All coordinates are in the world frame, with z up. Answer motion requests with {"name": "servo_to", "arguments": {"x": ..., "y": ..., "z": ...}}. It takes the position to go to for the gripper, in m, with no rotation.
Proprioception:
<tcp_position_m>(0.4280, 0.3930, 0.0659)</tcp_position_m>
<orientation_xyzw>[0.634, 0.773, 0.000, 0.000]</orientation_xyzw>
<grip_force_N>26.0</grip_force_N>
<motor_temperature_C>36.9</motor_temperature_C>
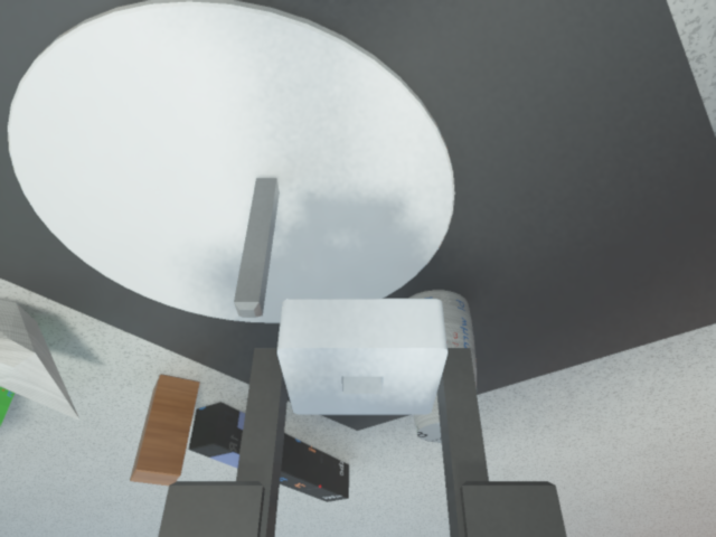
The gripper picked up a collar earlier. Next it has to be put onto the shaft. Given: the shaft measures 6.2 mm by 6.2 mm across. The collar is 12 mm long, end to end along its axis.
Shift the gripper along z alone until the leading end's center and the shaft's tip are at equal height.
{"name": "servo_to", "arguments": {"x": 0.4280, "y": 0.3930, "z": 0.0562}}
